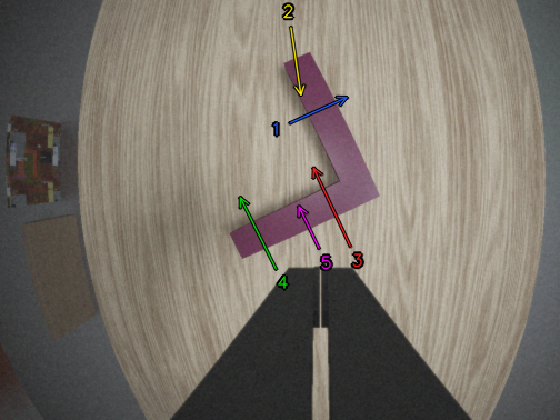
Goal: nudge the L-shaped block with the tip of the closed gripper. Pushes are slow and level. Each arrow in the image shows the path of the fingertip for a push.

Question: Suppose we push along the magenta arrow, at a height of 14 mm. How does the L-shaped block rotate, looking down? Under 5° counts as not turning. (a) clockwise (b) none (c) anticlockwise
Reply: a

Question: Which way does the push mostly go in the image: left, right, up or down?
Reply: up
